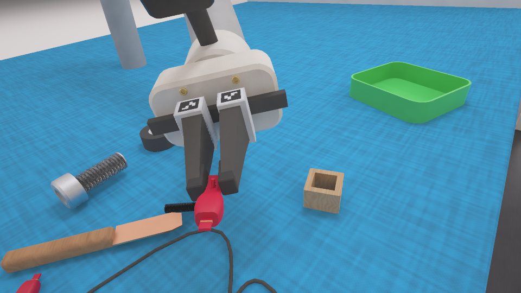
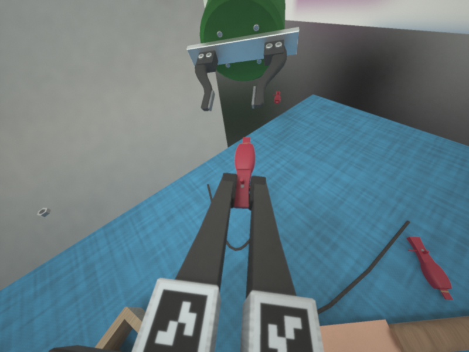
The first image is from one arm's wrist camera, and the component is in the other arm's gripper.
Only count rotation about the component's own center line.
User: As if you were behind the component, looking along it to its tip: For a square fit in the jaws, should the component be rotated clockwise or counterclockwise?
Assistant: Clockwise
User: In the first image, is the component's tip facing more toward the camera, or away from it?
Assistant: Toward
